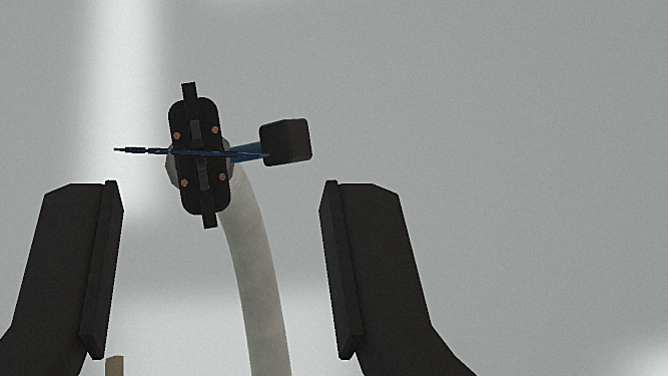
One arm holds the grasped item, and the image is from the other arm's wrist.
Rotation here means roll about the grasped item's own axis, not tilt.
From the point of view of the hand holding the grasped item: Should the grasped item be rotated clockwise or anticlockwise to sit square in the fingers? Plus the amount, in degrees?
12° clockwise
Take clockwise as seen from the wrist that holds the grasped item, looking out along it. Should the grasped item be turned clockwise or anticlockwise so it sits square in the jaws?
clockwise
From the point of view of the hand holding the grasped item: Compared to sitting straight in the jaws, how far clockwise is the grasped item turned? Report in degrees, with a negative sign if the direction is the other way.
-12
